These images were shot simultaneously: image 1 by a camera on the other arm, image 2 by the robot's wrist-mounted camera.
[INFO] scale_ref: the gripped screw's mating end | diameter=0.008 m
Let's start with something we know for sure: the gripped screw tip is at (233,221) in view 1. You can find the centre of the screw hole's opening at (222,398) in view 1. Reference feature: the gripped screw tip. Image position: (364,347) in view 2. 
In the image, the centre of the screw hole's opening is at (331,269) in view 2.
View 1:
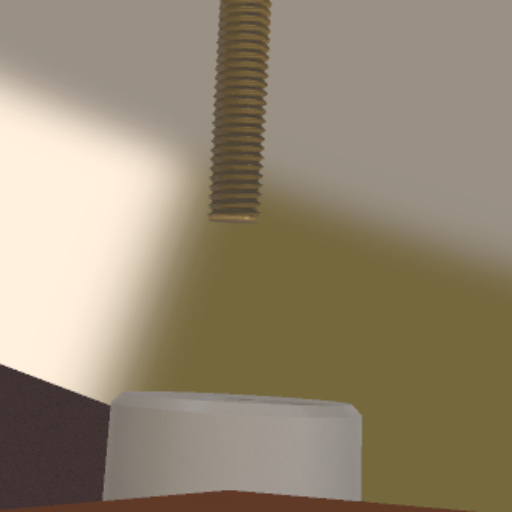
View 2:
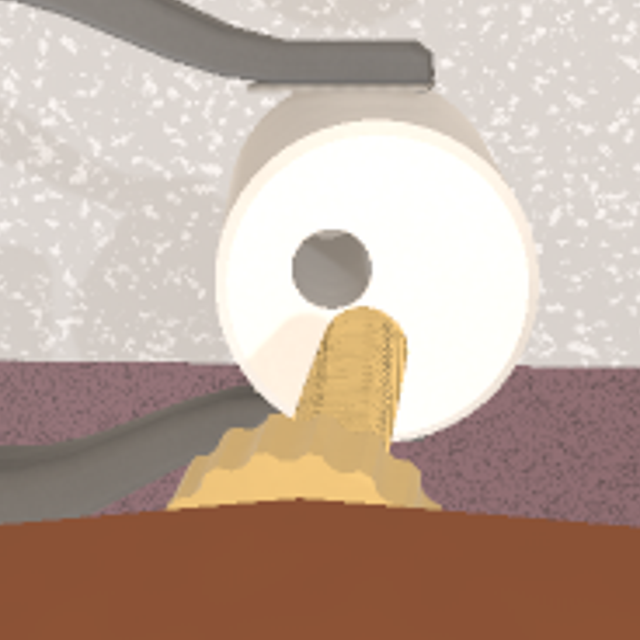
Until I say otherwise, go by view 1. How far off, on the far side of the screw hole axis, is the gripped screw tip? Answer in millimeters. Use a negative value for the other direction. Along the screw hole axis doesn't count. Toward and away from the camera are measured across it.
2

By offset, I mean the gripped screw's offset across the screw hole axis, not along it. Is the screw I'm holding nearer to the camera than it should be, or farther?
It's farther than it should be.

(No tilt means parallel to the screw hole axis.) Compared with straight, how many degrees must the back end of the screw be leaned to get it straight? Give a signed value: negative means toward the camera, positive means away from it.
+7.8°

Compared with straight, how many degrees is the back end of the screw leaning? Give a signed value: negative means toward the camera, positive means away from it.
-7.8°

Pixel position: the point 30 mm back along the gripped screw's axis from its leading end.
(244,21)

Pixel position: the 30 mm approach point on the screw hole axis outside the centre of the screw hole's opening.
(234,181)

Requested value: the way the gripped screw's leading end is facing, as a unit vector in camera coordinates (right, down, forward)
[-0.05, 0.99, -0.10]

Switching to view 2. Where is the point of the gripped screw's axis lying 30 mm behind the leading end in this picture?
(325,487)

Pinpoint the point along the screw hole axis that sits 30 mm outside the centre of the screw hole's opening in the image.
(339,366)

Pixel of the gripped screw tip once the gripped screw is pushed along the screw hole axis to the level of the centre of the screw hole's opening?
(354,270)

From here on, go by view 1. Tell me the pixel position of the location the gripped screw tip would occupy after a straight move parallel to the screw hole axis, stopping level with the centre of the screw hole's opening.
(224,397)
